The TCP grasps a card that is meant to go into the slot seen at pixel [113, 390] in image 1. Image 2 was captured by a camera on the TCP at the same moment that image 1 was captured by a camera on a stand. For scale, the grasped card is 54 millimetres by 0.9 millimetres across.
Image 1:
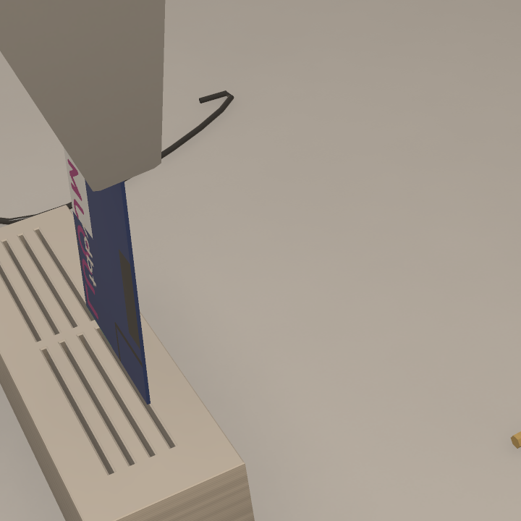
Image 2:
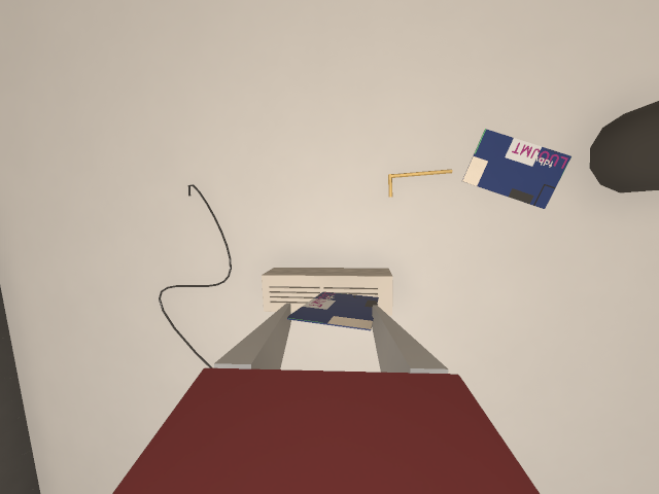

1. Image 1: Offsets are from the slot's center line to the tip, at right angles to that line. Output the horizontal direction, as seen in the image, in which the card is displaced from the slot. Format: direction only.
right
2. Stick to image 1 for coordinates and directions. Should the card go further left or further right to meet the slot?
left
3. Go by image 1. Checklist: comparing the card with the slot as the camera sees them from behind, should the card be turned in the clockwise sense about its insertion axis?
No
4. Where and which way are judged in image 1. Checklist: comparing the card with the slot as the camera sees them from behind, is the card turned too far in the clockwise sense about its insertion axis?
Yes
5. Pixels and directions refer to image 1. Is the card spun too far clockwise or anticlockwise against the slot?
clockwise
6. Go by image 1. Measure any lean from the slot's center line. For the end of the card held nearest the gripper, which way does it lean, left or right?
right
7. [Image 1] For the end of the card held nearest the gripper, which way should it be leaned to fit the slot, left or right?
left
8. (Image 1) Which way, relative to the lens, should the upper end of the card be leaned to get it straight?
Toward the lens
